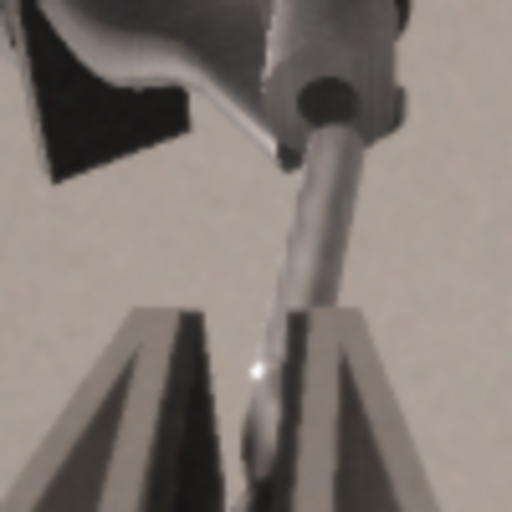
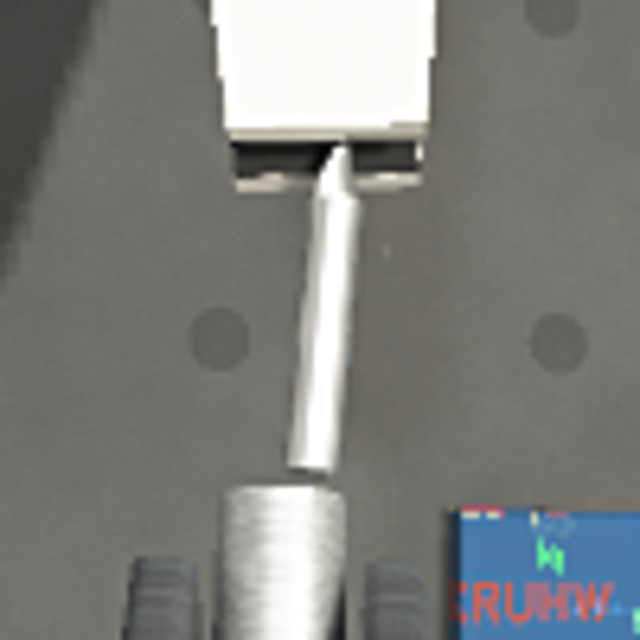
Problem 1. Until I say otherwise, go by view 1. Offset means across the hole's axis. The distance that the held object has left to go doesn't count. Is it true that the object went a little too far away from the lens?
Yes
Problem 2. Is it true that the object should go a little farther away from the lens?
No
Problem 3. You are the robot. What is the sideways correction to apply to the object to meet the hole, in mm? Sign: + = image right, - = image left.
-1.0 mm
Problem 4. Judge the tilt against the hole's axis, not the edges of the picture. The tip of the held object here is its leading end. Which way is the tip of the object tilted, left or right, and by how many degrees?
Right, 6.1 degrees
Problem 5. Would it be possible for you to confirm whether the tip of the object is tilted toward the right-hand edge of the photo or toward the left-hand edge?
It is tilted toward the right-hand edge.
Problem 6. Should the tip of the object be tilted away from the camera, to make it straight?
Yes
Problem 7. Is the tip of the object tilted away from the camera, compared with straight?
No
